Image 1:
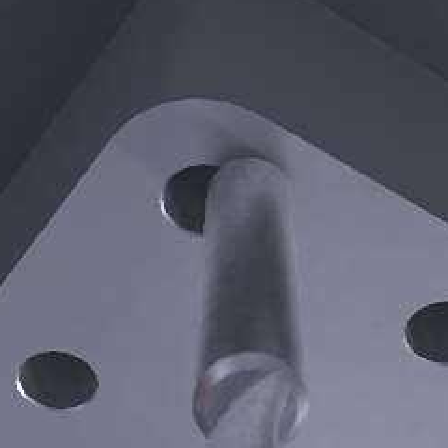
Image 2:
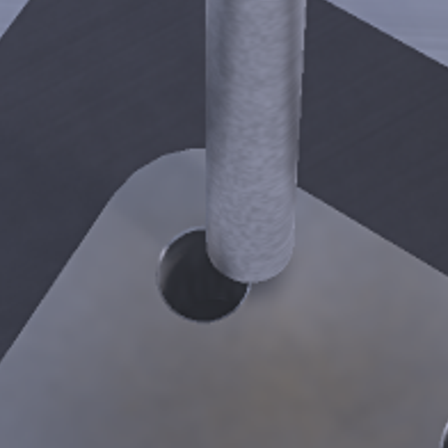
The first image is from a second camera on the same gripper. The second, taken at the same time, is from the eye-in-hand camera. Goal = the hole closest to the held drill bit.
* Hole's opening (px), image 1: [205, 201]
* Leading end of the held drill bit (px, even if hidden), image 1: [248, 193]
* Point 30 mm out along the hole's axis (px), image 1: [178, 436]
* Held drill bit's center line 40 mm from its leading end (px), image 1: [250, 416]
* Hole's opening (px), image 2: [204, 273]
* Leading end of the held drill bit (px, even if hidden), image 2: [249, 248]
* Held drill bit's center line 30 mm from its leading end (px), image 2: [254, 32]
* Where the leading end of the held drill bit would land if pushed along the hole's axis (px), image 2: [249, 251]
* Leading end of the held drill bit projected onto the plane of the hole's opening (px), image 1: [249, 187]
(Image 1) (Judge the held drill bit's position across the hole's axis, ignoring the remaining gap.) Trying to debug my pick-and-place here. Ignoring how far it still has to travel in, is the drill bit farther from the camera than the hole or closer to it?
Closer
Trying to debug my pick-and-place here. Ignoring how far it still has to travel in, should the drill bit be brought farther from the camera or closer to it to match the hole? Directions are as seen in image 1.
Farther
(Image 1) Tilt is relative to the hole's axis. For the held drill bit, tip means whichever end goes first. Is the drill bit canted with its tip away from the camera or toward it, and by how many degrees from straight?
Tip away from the camera, 15.2°
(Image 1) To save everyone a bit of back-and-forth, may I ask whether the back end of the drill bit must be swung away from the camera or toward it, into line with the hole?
Away
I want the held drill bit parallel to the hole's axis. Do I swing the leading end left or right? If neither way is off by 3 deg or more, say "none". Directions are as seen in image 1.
none
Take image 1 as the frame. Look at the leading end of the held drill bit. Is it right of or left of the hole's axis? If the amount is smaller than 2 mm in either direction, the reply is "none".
Right
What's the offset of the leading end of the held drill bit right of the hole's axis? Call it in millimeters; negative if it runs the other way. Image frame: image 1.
4.0
